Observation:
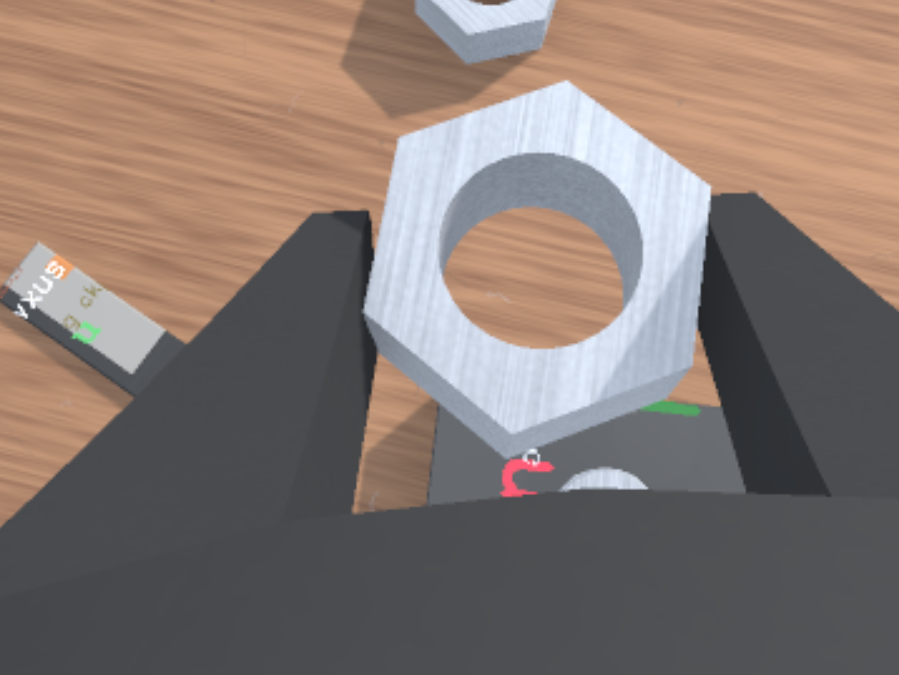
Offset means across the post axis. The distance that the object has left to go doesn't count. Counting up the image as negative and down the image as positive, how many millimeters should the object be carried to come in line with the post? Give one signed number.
+19.3 mm
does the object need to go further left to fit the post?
no
